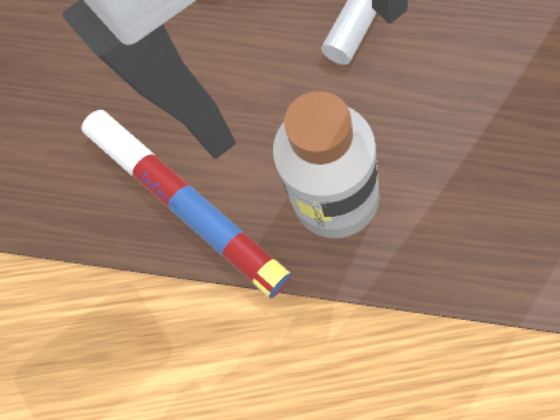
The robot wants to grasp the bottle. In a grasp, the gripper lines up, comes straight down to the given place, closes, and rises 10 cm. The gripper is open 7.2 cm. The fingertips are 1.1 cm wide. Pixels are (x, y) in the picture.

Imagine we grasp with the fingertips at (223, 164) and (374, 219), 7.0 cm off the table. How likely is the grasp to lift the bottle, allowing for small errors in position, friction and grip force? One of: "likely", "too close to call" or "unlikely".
unlikely
